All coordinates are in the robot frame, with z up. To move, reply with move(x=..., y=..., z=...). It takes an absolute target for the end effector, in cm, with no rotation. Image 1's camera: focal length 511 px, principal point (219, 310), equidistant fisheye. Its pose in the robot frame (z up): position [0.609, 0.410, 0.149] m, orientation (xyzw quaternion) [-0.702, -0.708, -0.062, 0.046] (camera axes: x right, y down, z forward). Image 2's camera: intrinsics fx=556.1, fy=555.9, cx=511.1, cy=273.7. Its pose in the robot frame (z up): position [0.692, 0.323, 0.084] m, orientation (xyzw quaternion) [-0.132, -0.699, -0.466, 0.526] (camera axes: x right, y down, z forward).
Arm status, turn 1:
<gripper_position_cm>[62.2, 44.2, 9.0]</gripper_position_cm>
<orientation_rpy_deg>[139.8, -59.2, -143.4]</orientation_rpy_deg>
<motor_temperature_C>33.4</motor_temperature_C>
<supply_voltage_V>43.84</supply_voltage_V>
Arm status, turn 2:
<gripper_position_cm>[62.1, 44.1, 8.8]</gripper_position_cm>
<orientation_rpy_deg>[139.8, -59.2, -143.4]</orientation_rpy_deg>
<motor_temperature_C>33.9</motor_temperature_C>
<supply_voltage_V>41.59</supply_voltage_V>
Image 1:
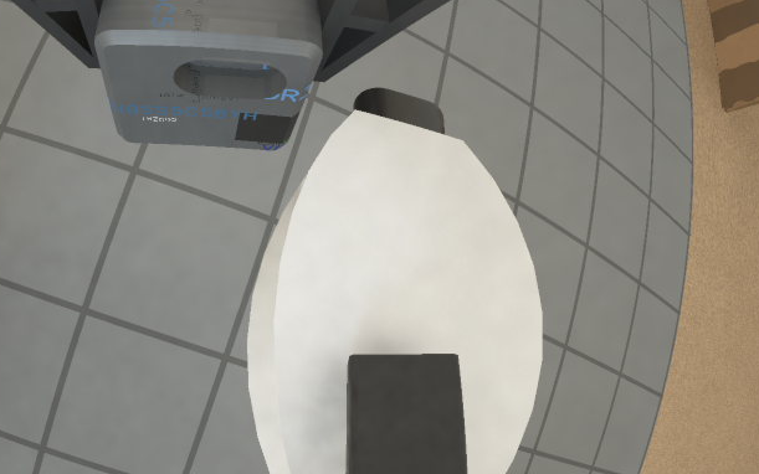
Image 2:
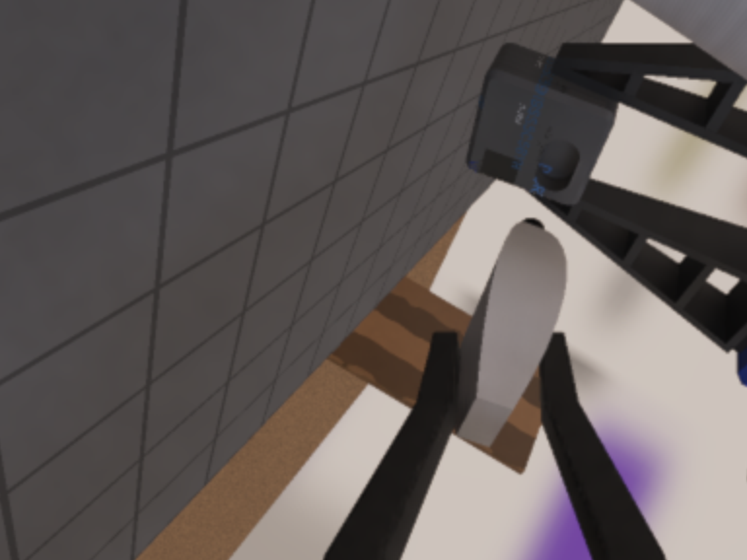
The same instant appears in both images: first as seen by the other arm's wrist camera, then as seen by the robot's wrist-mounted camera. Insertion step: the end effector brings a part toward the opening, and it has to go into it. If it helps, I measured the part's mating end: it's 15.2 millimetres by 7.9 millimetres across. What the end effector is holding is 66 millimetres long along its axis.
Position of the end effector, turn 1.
[62.2, 44.2, 9.0]
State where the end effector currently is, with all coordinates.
[62.1, 44.1, 8.8]
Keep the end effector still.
move(x=62.1, y=44.1, z=8.8)
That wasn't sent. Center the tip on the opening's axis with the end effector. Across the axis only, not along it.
move(x=62.0, y=41.4, z=8.6)
